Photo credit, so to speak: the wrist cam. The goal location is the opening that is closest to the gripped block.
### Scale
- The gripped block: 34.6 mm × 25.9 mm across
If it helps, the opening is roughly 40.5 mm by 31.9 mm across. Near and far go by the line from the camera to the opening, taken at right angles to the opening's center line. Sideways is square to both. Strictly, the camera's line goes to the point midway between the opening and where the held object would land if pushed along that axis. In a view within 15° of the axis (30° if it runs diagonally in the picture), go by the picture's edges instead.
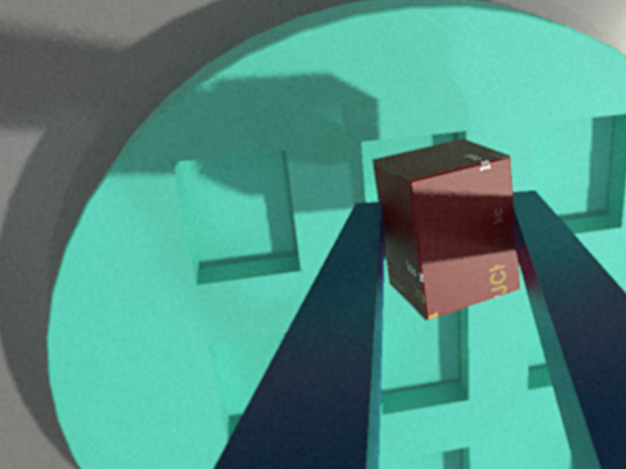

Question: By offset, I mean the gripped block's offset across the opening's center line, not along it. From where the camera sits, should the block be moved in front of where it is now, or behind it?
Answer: behind
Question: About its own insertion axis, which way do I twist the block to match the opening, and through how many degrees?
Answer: Clockwise, through 2 degrees.
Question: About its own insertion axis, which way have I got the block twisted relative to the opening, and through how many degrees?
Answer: Counterclockwise, through 2 degrees.
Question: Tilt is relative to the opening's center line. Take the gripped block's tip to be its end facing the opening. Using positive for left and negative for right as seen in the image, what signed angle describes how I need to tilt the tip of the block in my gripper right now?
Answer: -15°
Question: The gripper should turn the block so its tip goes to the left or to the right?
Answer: So the tip goes to the right.
